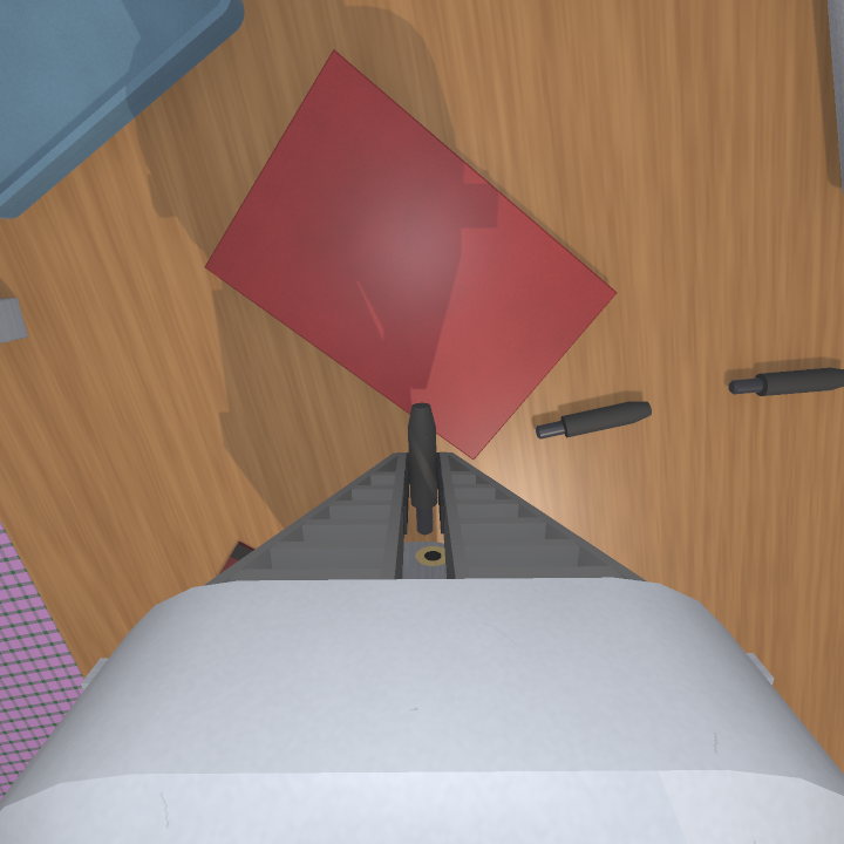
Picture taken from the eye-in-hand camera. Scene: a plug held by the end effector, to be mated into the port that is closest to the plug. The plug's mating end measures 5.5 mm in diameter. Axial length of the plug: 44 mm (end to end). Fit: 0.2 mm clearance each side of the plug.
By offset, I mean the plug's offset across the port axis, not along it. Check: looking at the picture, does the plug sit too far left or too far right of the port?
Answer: Too far left
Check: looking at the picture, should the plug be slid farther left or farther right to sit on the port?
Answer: Farther right
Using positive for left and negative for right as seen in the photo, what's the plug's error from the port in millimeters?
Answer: +2.5 mm
